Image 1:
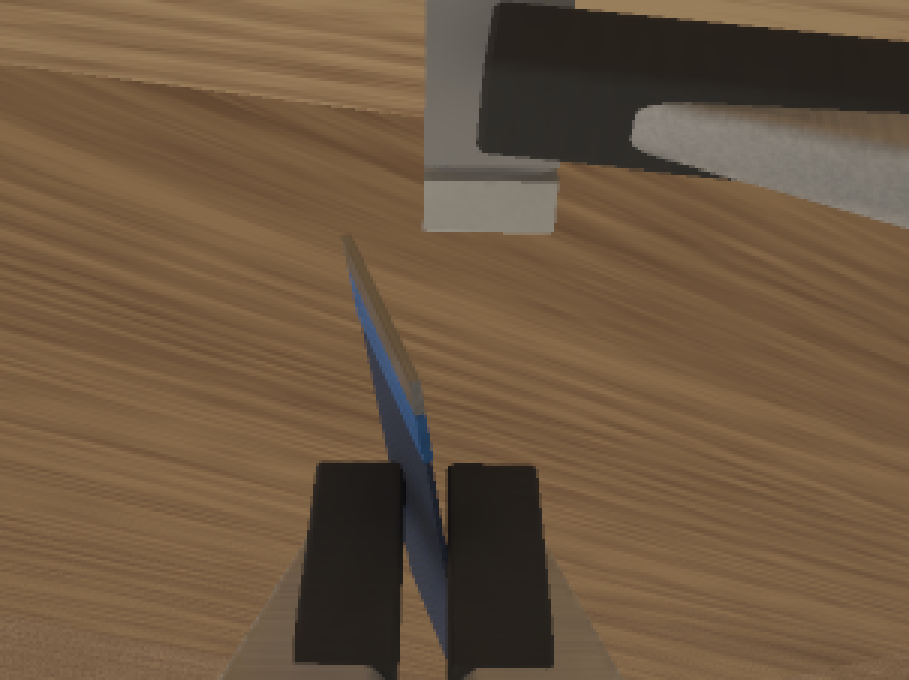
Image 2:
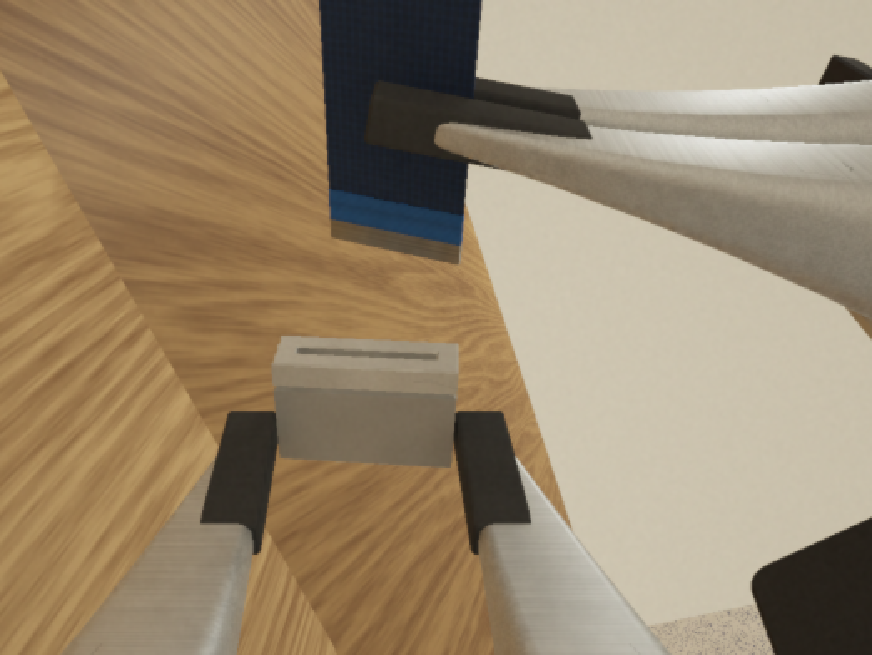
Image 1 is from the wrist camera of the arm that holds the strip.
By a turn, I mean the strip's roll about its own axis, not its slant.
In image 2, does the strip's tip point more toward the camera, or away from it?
away
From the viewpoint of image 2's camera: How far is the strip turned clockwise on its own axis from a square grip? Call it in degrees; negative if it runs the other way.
17
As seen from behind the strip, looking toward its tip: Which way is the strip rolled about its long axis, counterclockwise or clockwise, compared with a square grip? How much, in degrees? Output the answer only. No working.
clockwise, 17°
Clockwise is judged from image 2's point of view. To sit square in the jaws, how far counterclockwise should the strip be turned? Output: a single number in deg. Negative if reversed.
17
